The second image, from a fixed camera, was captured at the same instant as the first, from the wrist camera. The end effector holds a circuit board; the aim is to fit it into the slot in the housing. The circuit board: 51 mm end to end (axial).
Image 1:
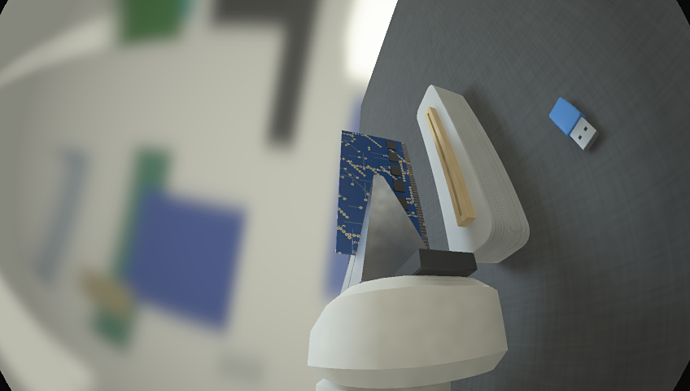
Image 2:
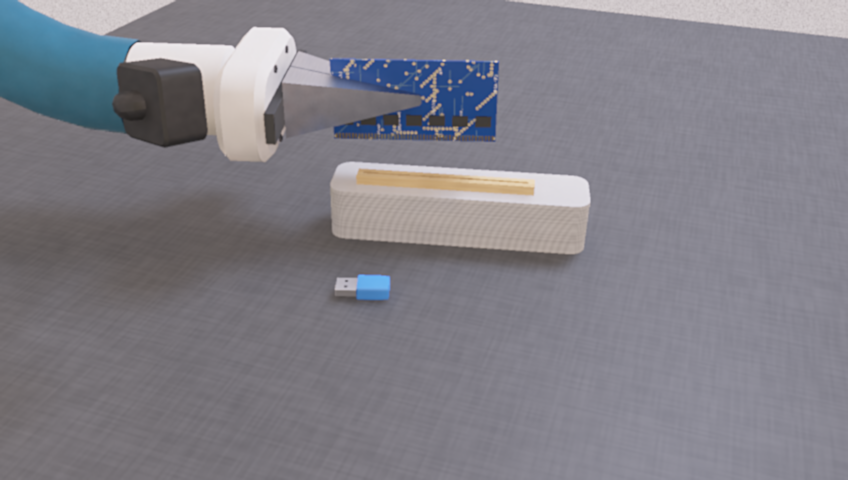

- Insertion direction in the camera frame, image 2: [-0.02, 0.85, 0.52]
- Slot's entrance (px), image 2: (445, 177)
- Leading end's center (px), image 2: (414, 139)
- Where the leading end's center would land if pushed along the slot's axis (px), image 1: (436, 194)
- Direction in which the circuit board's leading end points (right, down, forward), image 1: [0.98, 0.15, 0.13]
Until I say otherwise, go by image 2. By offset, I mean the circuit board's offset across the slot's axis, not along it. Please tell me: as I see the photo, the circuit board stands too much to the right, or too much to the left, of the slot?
Too much to the left
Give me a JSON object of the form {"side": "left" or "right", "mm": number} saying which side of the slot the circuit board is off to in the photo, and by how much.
{"side": "left", "mm": 19.5}
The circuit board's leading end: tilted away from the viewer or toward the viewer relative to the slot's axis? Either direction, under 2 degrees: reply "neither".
neither
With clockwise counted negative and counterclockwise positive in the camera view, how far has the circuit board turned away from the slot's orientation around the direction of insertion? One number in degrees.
+3°
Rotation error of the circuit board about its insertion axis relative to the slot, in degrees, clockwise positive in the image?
-3
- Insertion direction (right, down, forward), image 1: [0.98, 0.16, 0.12]
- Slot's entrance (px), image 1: (442, 153)
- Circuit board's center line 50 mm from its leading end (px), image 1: (341, 177)
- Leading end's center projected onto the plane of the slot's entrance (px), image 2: (414, 162)
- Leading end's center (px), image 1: (416, 190)
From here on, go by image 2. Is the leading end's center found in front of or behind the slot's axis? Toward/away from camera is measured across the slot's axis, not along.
Behind
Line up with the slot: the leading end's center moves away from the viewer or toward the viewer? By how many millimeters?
Toward, 19.9 mm
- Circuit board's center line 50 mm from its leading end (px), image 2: (413, 62)
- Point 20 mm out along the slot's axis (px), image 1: (416, 147)
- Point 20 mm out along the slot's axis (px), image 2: (446, 147)
